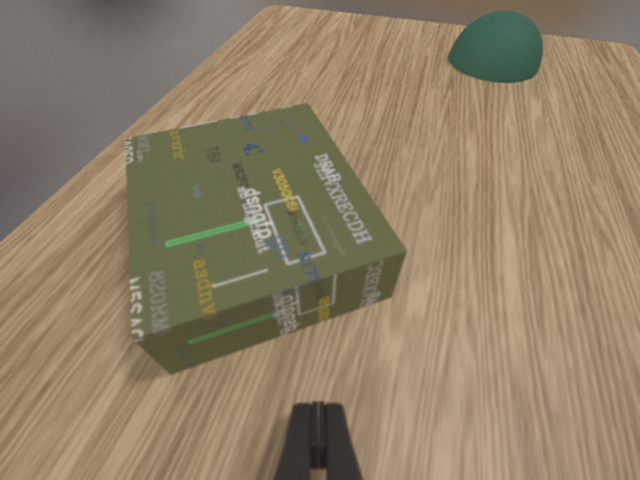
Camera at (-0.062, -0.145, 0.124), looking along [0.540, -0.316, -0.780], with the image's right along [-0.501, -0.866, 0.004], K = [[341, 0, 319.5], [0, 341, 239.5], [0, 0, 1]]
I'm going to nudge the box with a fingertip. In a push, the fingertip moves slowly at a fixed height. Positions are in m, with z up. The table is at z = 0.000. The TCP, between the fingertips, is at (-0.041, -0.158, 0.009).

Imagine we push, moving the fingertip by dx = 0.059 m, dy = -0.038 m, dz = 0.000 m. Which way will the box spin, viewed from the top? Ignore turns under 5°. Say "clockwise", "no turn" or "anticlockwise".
anticlockwise

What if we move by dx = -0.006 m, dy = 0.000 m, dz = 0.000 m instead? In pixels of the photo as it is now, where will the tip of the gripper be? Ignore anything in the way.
(328, 432)

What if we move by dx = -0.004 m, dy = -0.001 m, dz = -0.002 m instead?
(327, 423)
